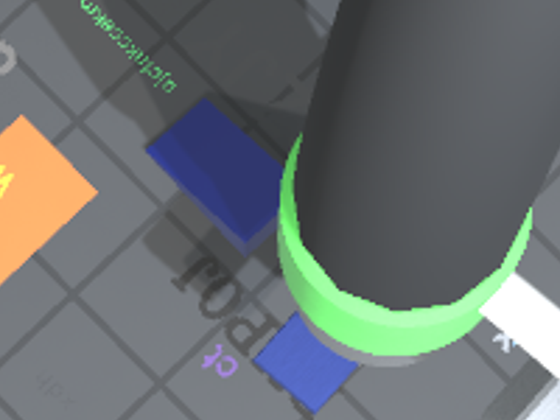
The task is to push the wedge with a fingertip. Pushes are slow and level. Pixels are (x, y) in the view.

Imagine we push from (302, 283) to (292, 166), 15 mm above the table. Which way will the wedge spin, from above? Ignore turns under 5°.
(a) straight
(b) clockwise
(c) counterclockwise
c
